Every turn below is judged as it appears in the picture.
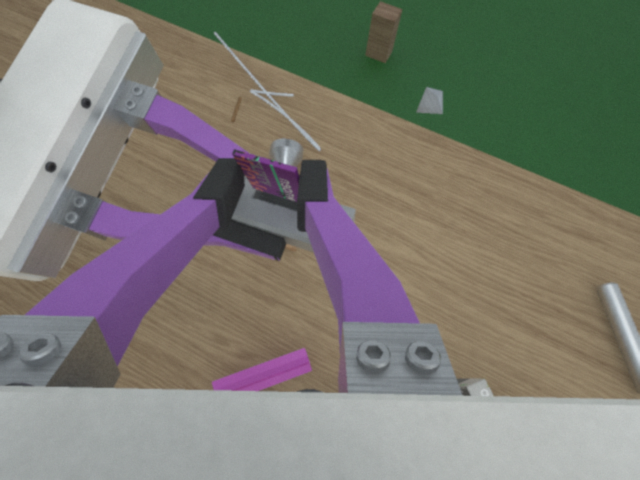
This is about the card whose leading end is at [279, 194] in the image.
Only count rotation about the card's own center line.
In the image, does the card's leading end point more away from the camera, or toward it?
away
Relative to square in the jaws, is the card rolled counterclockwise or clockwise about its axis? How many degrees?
18.2 degrees clockwise
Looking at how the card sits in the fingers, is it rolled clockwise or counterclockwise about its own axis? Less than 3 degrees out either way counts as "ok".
clockwise
